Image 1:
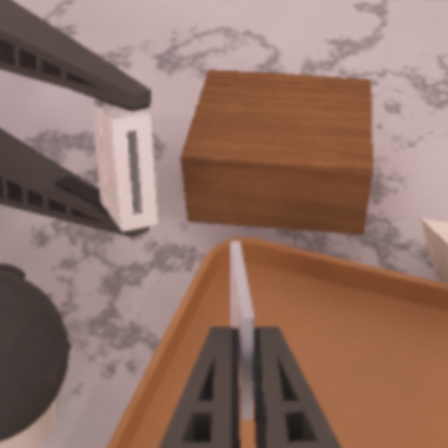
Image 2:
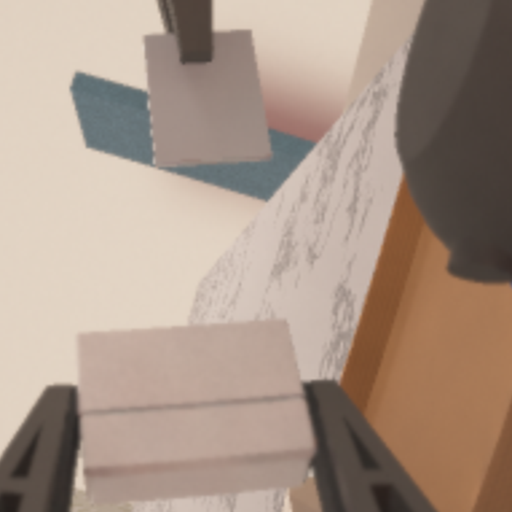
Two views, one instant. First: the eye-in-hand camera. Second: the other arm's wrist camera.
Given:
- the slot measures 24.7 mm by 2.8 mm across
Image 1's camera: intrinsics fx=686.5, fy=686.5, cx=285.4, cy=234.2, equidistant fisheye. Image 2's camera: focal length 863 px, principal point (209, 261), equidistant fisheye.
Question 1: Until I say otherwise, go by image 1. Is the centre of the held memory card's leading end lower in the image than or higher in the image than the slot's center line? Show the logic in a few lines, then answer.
Leading end at (234, 288), slot at (135, 173)
Gap along the axis ≈ 50.1 mm
Pushed straight in, it lands at (162, 211)
Its miss has a component of 42.1 px toward the bottom of the picture
Scale that way ≈ 3.29 px/mm
Offset = 42.1 / 3.29 = 12.8 mm
=> lower
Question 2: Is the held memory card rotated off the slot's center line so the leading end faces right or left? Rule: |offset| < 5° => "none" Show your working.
Leading end at (234, 288)
30 mm back along its center line: (246, 365)
If it were straight, that would be at (299, 356)
The difference has a component of 50.6 px left
At about 4.83 px/mm, that's 50.6 / 4.83 = 10.5 mm
Its rear end leans asin(10.5 / 30) = 20° that way, so its leading end points right
=> right
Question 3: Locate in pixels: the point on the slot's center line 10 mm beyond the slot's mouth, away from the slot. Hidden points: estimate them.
(146, 185)
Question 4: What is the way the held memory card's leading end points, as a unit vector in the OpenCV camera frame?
[-0.14, -0.42, 0.90]
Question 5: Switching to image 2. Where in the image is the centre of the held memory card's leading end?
(213, 162)
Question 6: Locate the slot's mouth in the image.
(181, 346)
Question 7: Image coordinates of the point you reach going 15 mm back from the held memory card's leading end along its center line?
(205, 99)
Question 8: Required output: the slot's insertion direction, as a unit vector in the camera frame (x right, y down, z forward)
[0.14, 0.75, -0.65]
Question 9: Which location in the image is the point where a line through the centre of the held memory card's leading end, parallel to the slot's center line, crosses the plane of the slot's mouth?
(255, 366)
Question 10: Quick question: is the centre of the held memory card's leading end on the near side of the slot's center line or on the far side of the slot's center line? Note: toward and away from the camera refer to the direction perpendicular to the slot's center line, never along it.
far side
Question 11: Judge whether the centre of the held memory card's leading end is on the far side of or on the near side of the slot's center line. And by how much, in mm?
9.3 mm to the far side
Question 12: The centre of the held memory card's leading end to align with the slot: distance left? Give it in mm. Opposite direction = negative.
11.3
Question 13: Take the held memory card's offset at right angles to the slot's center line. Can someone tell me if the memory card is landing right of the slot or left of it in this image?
It's landing right of it.
